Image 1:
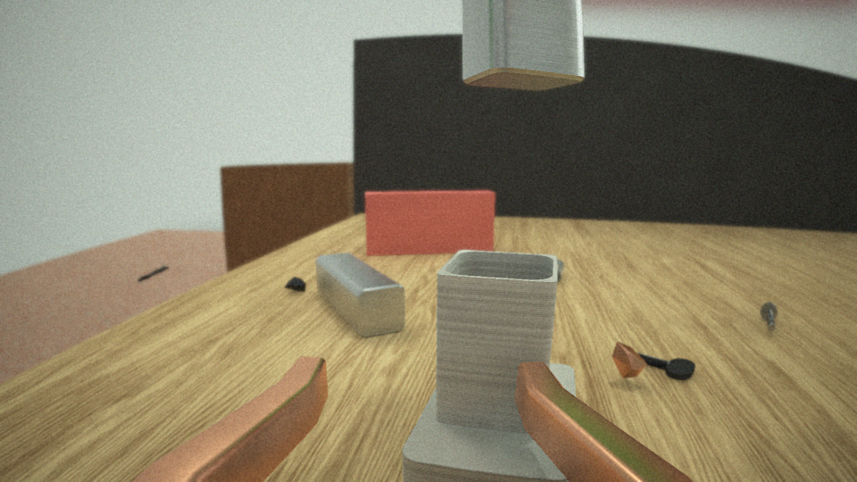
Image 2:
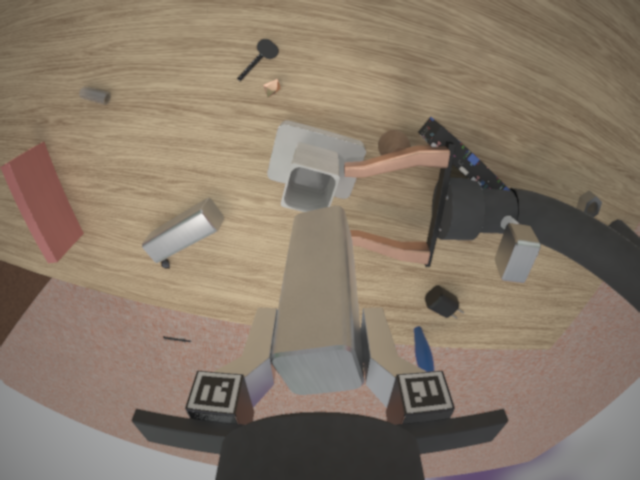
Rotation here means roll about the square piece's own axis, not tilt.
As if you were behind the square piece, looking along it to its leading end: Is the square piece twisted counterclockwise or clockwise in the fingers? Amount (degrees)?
Counterclockwise, 14.8 degrees
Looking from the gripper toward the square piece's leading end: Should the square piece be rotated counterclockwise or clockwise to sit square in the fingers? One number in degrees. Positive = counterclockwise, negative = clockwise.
-14.8
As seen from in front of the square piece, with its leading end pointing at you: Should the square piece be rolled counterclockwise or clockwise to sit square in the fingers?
Counterclockwise
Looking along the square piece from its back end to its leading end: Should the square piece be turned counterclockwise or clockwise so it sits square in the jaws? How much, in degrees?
Clockwise, 14.8 degrees
